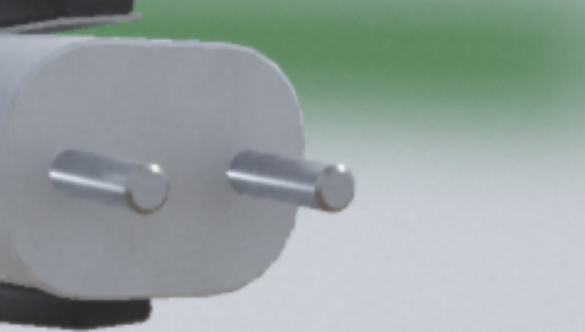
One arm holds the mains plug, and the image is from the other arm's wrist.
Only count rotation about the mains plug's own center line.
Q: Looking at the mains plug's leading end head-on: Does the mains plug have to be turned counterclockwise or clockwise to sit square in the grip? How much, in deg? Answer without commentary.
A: counterclockwise, 5.1°
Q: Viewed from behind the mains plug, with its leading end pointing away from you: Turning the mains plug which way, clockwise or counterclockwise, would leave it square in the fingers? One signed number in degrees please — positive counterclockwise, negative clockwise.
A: -5.1
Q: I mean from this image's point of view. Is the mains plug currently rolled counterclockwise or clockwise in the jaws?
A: clockwise
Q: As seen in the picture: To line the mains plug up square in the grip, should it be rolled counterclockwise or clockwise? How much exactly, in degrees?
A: counterclockwise, 5.1°
